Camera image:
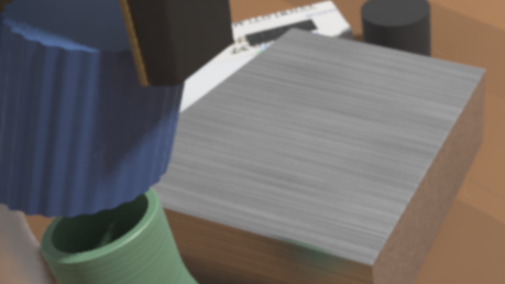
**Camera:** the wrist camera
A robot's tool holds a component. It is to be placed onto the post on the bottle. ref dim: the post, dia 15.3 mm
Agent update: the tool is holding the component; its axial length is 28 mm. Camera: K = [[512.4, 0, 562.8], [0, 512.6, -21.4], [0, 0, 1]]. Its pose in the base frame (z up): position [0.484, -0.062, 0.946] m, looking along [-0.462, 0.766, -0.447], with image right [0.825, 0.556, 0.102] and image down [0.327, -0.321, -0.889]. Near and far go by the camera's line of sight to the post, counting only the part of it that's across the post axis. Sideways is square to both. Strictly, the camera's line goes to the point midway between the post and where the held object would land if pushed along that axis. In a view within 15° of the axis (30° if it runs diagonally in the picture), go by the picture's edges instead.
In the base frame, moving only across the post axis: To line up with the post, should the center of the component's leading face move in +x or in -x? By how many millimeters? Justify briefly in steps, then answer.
Move right ≈ -0.9 mm, along [0.11, 0.99, 0.00]
Move away from the camera ≈ -0.8 mm, along [-0.99, 0.11, 0.00]
x: -0.9 × 0.11 + -0.8 × -0.99 = 0.7 mm
Answer: 0.7 mm +x
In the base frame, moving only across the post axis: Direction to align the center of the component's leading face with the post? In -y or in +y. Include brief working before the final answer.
Move right ≈ -0.9 mm, along [0.11, 0.99, 0.00]
Move away from the camera ≈ -0.8 mm, along [-0.99, 0.11, 0.00]
y: -0.9 × 0.99 + -0.8 × 0.11 = -1.0 mm
Answer: -y
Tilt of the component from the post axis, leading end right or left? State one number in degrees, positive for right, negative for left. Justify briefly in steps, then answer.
Leading end at (87, 166)
20 mm back along its center line: (102, 59)
If it were straight, that would be at (43, 65)
The difference has a component of 56.4 px right
At about 9.38 px/mm, that's 56.4 / 9.38 = 6.0 mm
Its top leans asin(6.0 / 20) = 17° that way, so its leading end points left
Answer: -17
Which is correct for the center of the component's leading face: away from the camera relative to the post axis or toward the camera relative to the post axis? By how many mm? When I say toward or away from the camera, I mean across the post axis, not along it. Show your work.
Leading end at (87, 166), post at (102, 219)
Gap along the axis ≈ 11.0 mm
Pushed straight on, it lands at (107, 212)
Its miss has a component of 3.2 px away from the camera
Scale that way ≈ 3.95 px/mm
Offset = 3.2 / 3.95 = 0.8 mm
Answer: 0.8 mm away
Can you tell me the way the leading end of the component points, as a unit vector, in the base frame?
[-0.11, -0.29, -0.95]
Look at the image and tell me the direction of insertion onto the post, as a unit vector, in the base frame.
[0.00, 0.00, -1.00]
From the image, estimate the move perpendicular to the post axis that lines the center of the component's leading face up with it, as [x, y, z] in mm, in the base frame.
[0.7, -1.0, 0.0]
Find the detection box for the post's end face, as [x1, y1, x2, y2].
[39, 182, 158, 261]
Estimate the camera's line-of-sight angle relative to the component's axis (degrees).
50
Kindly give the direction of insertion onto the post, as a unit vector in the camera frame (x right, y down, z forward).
[-0.10, 0.89, 0.45]
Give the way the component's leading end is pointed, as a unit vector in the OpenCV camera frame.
[-0.35, 0.90, 0.25]
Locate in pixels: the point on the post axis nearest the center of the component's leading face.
(81, 172)
